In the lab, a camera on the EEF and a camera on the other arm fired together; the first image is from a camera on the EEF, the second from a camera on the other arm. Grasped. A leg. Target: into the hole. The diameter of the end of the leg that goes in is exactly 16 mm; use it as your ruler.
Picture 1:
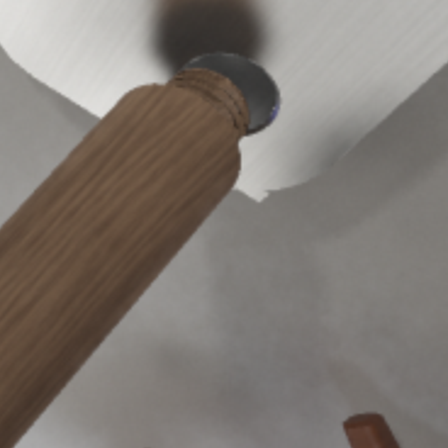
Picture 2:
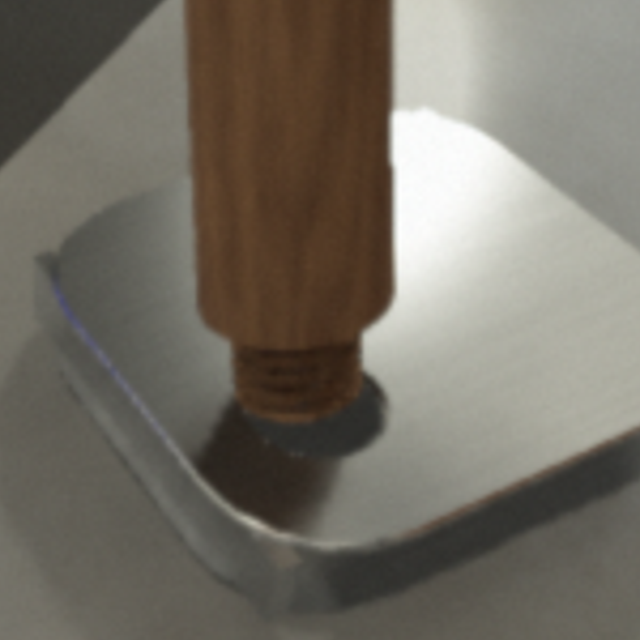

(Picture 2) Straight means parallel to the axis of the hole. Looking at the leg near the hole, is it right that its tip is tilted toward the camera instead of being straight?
Yes

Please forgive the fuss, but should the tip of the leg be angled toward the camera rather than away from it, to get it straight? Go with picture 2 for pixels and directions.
No

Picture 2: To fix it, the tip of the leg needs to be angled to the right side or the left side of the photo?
It needs to be angled to the left side.

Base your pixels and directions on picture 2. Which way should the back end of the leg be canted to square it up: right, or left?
It should be canted right.

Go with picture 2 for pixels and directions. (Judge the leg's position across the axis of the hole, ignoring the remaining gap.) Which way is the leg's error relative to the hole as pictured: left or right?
Left

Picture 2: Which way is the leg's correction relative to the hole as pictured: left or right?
Right

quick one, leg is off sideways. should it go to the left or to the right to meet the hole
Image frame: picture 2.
to the right
